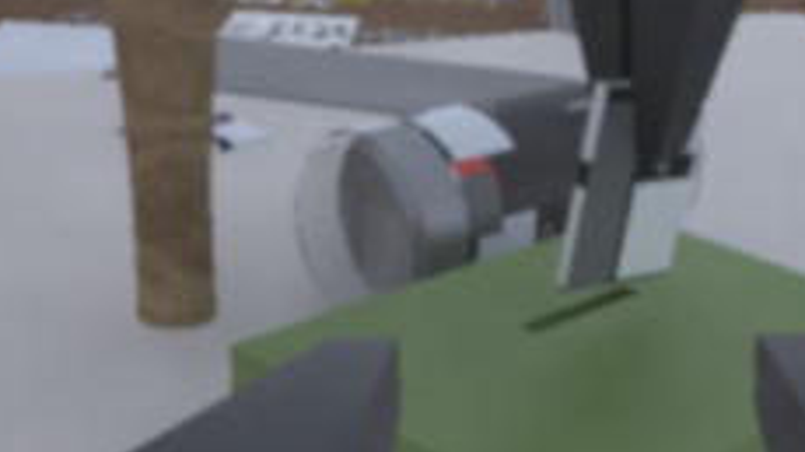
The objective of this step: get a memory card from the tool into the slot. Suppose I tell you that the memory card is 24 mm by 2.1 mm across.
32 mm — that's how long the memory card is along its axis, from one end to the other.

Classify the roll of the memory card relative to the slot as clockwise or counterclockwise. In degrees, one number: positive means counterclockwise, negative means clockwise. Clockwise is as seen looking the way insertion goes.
-4
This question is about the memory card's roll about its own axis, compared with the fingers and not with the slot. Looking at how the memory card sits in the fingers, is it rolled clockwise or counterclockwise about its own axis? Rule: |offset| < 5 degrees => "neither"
neither
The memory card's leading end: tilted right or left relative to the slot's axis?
left
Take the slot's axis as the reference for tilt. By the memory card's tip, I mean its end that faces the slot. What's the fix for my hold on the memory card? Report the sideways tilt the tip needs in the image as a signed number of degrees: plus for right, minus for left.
6°
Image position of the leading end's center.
(613,280)
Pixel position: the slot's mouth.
(581,308)
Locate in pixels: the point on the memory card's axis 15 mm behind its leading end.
(633,190)
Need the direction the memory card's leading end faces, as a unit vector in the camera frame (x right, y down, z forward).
[-0.17, 0.90, 0.41]
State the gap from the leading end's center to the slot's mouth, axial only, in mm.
5.2 mm
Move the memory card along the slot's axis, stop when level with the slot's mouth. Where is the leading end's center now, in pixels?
(610,310)
